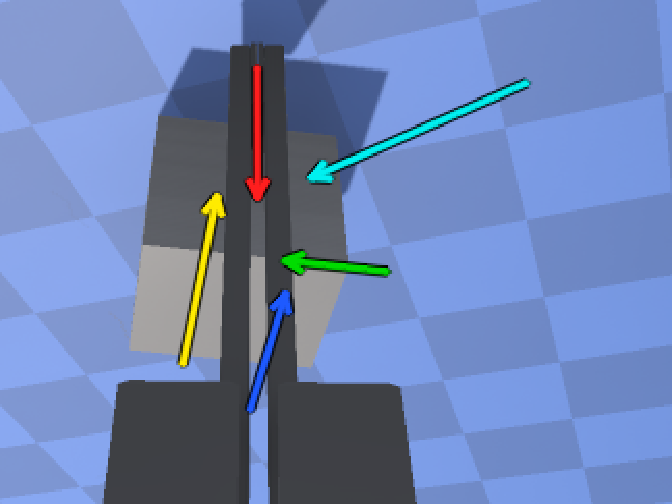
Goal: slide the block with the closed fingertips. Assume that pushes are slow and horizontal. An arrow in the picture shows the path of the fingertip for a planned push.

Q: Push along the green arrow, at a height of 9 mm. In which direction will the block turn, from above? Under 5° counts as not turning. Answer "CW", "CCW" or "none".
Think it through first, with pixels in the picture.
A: The push goes from (386, 271) to (285, 260).
In the picture, it goes mostly left.
The center of mass is at (234, 240). Projected to the push's height, it's at (234, 215).
The push's line passes below the center of mass.
Pushing left, below the center of mass, turns it clockwise.
Answer: CW
